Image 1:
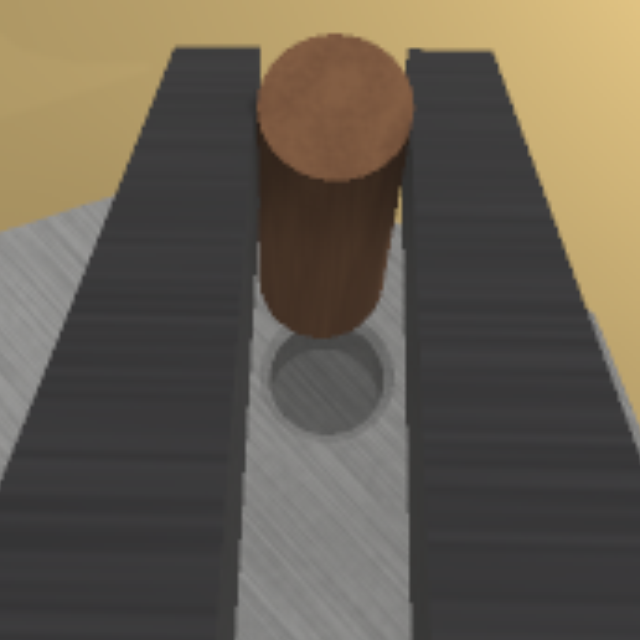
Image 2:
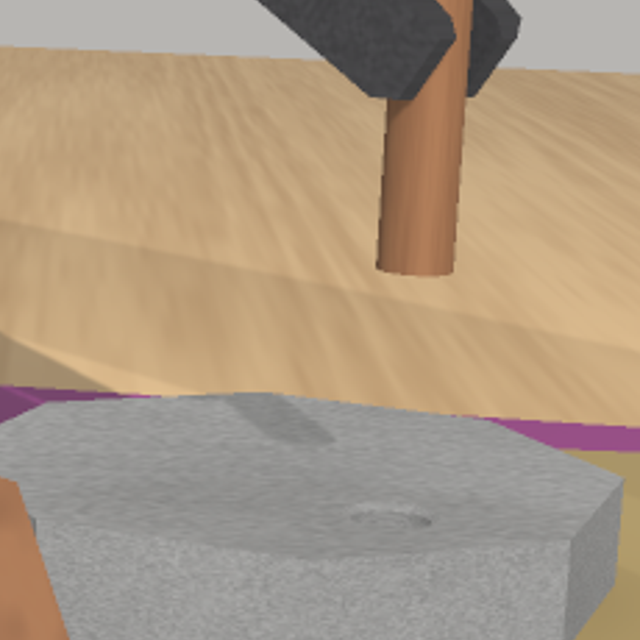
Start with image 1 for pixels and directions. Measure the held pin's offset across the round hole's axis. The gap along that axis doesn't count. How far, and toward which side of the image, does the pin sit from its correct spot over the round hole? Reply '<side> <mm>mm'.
left 1mm
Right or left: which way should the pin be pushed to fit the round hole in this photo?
It should be pushed to the right.
